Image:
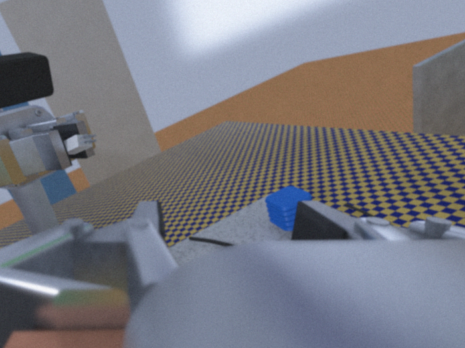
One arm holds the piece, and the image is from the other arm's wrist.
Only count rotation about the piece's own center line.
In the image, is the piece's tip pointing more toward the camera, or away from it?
Toward
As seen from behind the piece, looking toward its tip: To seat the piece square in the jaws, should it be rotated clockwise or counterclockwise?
Clockwise
